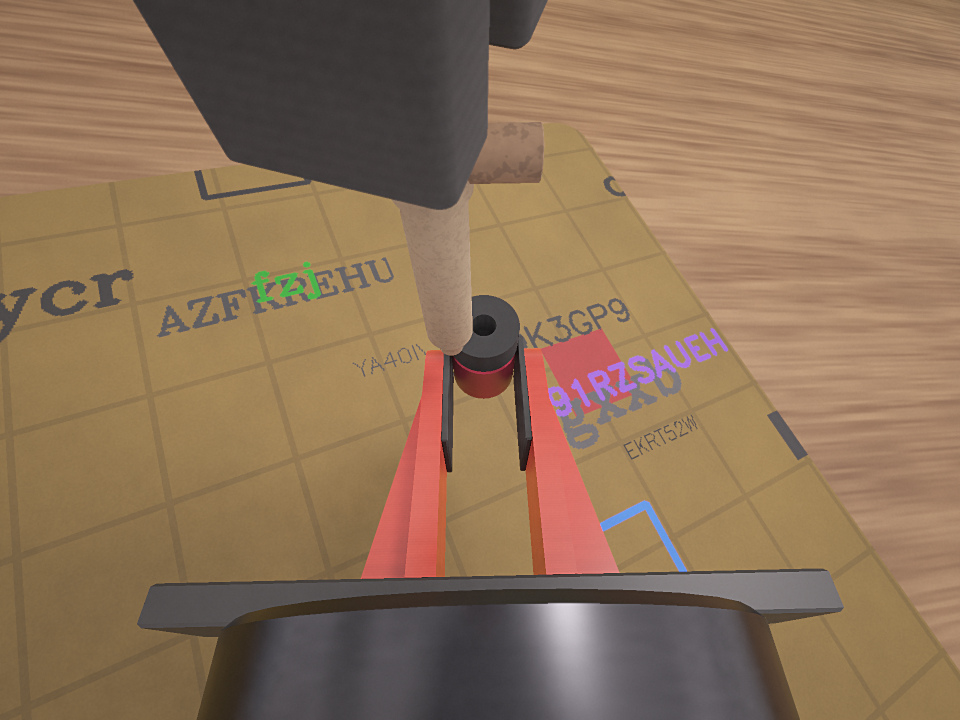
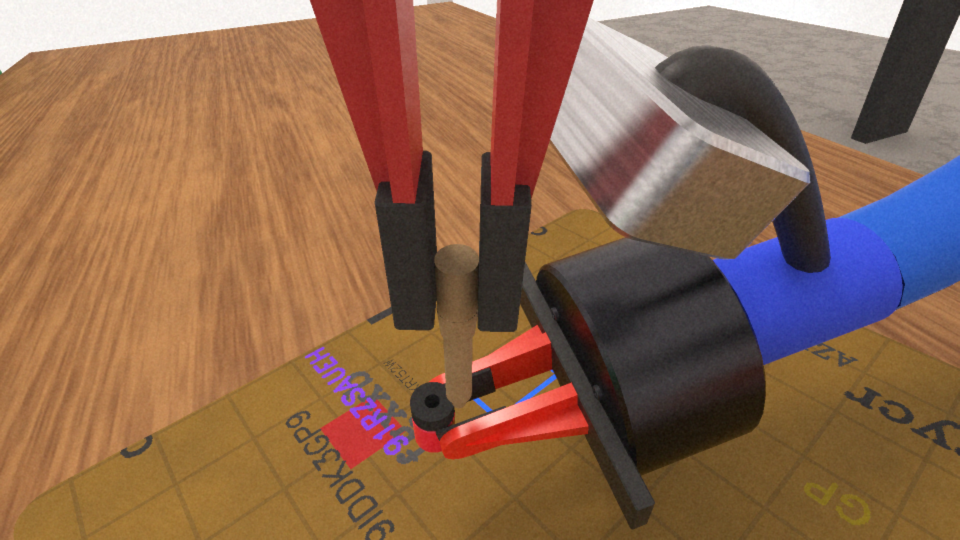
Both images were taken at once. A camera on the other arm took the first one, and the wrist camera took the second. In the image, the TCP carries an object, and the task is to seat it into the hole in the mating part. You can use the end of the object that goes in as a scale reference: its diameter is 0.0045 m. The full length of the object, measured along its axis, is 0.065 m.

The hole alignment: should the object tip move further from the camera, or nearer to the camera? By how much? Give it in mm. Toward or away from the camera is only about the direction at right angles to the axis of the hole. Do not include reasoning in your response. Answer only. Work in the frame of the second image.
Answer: further, 4.4 mm

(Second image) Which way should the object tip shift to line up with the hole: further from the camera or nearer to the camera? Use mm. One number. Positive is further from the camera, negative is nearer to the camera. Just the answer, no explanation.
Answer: 4.4

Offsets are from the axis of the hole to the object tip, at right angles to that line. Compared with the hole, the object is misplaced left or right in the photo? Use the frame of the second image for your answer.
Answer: Right
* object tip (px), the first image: [451, 345]
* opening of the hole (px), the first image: [483, 325]
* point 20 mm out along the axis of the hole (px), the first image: [484, 264]
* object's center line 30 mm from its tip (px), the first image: [437, 235]
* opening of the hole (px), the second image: [432, 401]
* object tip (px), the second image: [459, 402]
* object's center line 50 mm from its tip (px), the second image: [457, 300]
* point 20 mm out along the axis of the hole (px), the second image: [429, 367]
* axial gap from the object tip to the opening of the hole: 5.8 mm
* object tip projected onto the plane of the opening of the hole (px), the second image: [459, 411]
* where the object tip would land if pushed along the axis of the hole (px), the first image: [453, 358]

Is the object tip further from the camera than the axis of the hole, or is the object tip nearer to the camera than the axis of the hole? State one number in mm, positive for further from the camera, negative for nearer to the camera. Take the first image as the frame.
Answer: -7.3

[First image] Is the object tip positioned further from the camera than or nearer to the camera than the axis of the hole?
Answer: nearer
